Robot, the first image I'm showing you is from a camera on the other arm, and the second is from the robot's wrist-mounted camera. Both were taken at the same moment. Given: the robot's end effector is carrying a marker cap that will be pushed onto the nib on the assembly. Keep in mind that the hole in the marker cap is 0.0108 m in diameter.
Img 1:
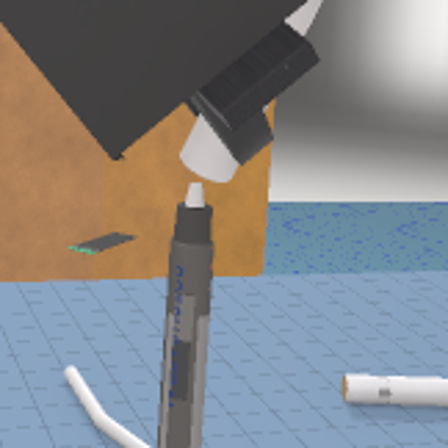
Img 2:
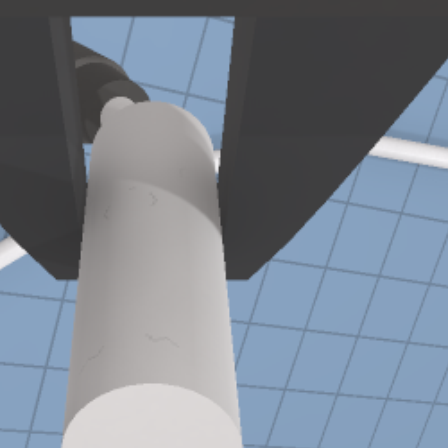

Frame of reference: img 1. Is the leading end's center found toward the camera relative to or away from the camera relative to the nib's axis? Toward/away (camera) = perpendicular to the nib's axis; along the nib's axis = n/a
Away
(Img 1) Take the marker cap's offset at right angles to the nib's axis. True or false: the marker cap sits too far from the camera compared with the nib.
True
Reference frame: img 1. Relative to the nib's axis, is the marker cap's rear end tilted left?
No
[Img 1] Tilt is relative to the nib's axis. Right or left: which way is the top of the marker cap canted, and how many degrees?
Right, 21 degrees
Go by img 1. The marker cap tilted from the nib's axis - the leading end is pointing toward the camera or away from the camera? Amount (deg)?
14° away
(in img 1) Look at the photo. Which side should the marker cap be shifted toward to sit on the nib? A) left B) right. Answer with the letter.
A
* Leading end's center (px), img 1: [205, 166]
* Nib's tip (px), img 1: [196, 183]
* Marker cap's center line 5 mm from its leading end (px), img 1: [213, 150]
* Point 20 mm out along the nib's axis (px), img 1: [201, 105]
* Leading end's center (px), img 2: [152, 158]
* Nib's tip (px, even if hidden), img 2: [137, 128]
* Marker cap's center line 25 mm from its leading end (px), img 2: [152, 268]
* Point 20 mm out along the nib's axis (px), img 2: [210, 173]
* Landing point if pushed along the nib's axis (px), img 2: [139, 150]
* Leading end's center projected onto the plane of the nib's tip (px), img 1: [204, 182]
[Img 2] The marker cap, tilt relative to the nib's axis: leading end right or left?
Right
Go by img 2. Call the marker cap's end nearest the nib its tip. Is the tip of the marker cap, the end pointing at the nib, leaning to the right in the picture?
Yes
